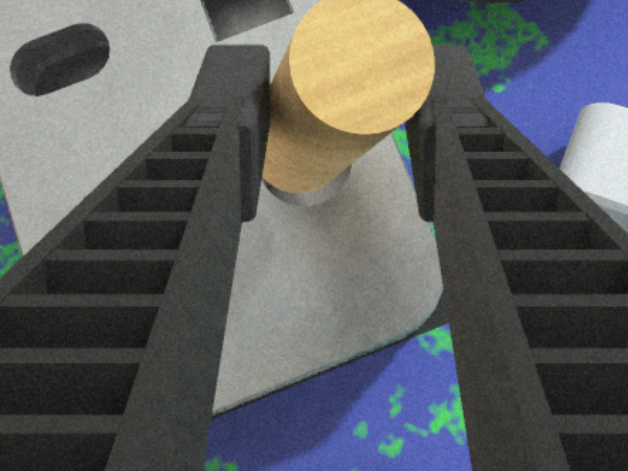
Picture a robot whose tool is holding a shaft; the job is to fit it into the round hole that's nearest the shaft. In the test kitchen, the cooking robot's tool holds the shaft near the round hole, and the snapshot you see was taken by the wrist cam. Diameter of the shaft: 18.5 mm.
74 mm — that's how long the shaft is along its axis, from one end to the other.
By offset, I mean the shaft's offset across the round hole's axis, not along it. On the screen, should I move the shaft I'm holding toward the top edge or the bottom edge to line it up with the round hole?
top

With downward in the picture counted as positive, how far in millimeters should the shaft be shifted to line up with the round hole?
-0.8 mm

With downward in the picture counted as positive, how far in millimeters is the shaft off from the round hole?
+0.8 mm

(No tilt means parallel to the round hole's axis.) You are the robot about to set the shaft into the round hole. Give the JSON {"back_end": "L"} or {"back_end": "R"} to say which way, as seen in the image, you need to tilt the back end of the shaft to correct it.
{"back_end": "L"}

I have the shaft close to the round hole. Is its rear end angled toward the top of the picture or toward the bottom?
Bottom

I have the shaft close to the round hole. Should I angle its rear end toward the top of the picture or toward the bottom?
Top

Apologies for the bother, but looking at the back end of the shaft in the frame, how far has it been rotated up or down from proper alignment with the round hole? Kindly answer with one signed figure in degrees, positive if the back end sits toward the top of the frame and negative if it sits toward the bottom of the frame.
-2.5°
